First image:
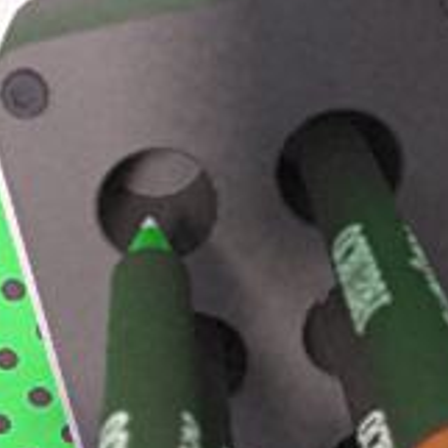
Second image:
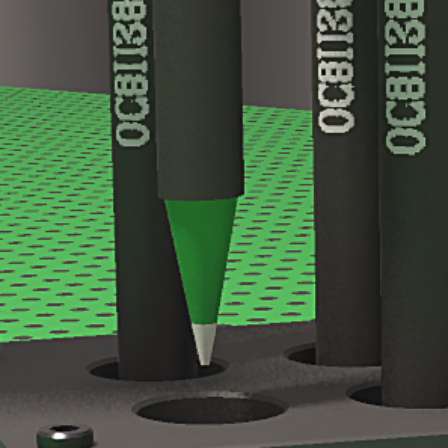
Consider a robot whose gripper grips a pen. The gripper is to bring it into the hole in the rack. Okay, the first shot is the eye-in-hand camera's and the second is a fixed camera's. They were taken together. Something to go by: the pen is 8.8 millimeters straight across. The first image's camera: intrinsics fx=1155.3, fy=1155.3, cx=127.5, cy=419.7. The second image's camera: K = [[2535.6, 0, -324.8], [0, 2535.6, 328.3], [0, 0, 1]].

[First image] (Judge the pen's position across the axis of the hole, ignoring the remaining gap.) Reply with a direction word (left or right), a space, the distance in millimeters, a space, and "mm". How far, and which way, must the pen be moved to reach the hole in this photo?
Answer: right 0.9 mm
